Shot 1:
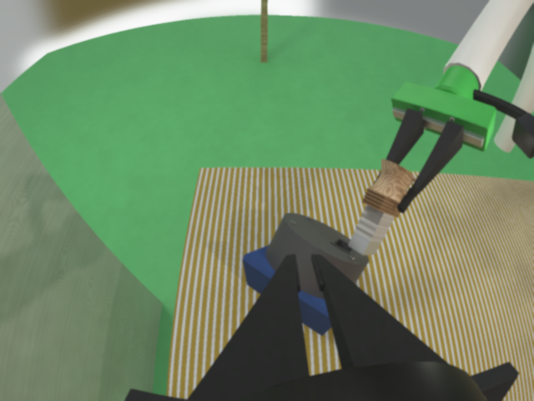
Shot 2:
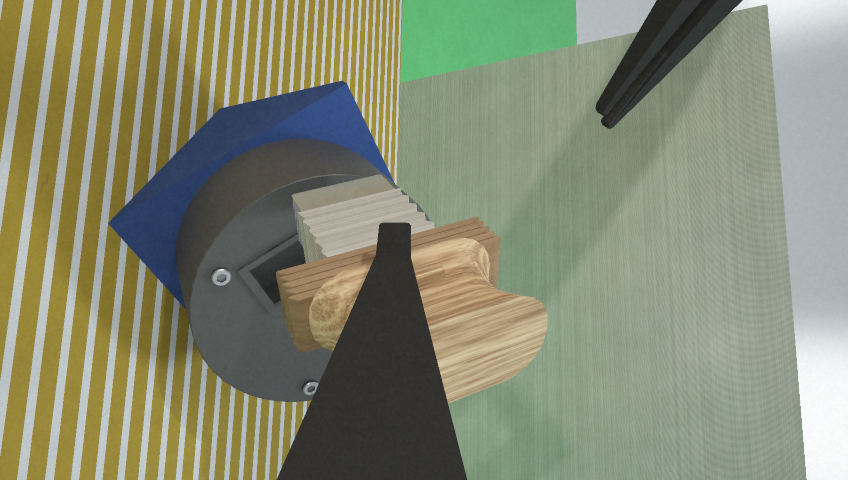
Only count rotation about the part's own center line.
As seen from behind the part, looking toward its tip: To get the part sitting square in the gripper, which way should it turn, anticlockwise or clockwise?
Clockwise

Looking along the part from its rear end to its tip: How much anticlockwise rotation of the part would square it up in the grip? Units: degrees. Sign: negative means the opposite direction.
-2

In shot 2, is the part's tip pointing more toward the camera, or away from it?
Away
